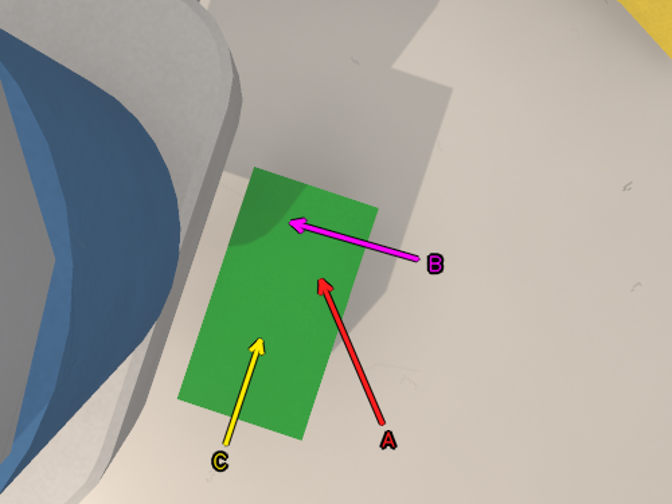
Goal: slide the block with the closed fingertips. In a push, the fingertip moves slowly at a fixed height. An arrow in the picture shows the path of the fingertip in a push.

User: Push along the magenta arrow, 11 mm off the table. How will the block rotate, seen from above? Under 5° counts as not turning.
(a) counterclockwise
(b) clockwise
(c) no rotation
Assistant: a
